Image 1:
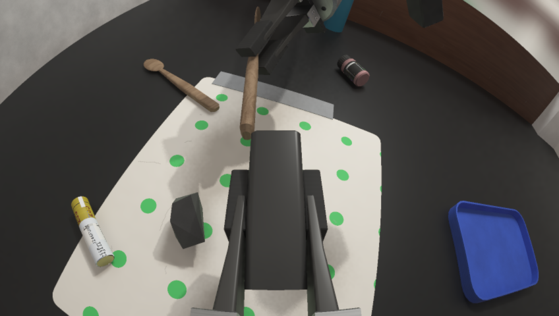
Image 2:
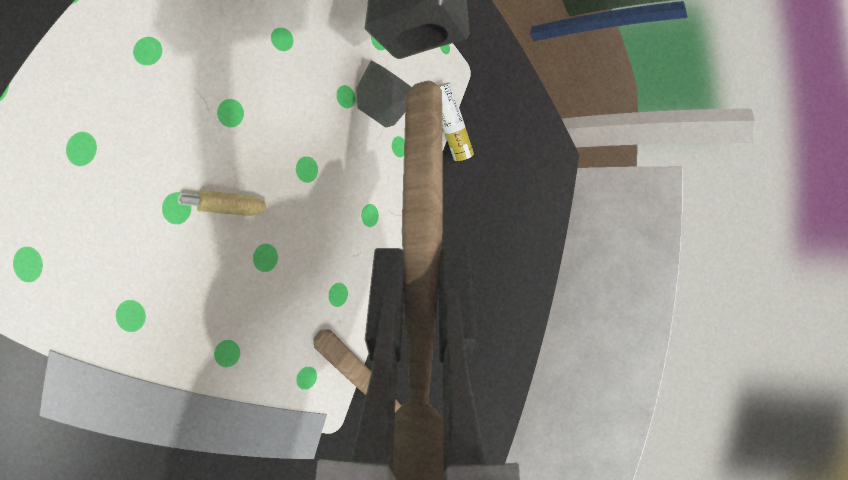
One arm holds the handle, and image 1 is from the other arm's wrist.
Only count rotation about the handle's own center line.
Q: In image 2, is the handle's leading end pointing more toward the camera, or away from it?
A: Away
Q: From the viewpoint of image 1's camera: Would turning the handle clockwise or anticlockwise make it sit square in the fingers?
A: Anticlockwise
